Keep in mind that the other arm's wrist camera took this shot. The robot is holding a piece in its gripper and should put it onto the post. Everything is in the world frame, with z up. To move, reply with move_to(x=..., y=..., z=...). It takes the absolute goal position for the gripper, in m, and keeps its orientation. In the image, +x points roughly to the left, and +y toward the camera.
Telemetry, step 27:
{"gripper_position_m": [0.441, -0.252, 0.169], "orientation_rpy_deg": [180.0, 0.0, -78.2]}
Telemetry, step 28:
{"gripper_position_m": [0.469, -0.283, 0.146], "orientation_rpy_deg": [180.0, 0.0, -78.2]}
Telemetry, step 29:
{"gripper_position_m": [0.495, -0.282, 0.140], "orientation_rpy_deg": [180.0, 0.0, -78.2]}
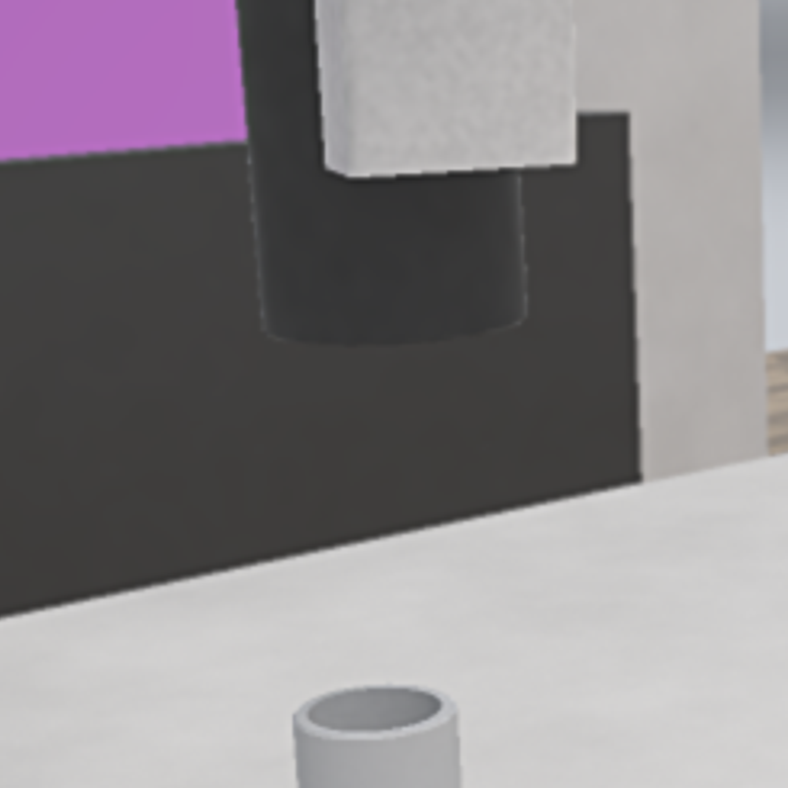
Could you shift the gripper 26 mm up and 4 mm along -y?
move_to(x=0.495, y=-0.286, z=0.166)
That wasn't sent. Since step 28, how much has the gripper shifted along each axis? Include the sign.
[0.026, 0.001, -0.006]
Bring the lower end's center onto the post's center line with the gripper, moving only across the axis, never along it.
move_to(x=0.498, y=-0.281, z=0.140)
